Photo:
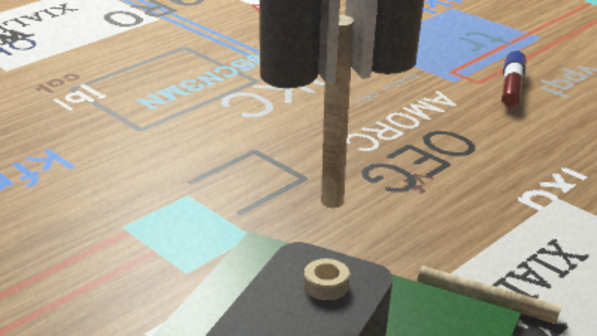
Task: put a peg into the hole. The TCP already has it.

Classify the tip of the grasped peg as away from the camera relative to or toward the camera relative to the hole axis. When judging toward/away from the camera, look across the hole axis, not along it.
Away
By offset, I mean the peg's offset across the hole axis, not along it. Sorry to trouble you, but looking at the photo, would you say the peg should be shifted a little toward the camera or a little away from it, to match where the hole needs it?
toward
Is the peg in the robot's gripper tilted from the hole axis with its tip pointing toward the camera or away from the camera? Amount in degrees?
0°
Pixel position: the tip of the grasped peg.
(332, 201)
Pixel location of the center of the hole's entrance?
(327, 271)
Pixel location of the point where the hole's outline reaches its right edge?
(339, 272)
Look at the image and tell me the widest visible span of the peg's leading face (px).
23
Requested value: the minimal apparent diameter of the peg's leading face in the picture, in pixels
13
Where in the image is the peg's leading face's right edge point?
(344, 201)
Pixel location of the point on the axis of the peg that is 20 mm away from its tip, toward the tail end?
(335, 127)
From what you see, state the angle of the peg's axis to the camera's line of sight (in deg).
57
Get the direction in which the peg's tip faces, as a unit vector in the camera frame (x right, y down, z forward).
[0.02, 0.73, 0.68]
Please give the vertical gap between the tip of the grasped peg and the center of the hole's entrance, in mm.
19
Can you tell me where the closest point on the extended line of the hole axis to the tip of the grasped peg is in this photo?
(330, 211)
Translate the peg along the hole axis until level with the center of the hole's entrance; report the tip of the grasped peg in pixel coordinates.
(329, 261)
